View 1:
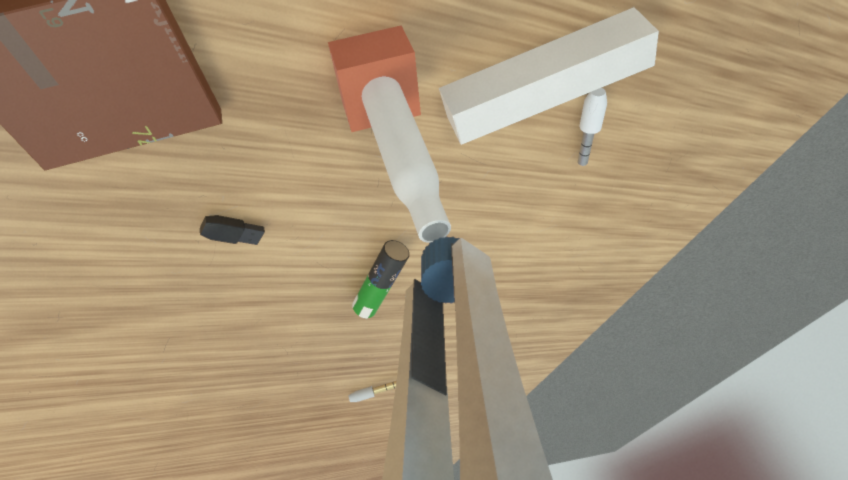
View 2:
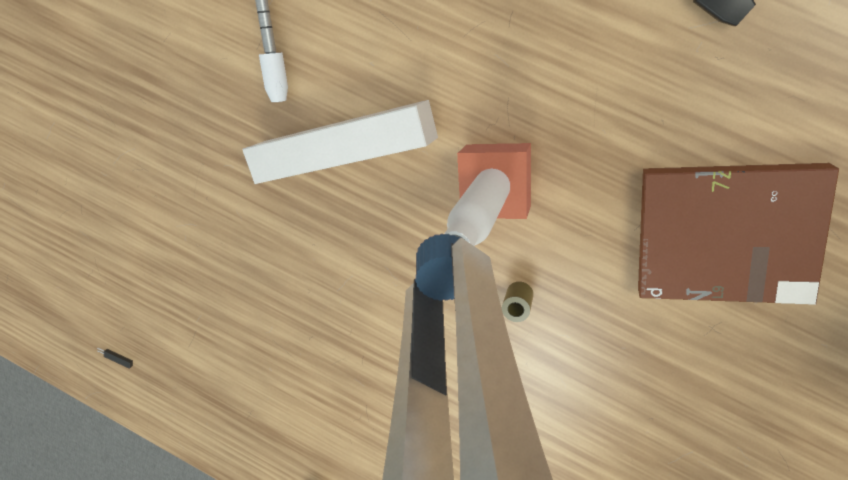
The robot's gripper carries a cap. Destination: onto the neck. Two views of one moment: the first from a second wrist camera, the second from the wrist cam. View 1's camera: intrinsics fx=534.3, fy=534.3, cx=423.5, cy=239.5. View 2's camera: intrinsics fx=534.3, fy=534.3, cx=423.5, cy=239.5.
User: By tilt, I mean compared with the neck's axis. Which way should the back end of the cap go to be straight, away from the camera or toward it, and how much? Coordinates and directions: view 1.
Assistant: Away from the camera, 19 degrees.
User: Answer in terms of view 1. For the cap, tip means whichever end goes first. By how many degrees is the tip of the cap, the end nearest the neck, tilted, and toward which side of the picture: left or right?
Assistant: 11° to the right
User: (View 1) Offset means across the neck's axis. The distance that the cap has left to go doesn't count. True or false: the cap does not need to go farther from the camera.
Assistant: True
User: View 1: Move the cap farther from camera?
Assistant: No
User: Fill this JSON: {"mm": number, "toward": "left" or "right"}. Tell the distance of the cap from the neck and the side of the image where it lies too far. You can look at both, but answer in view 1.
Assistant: {"mm": 1.0, "toward": "right"}
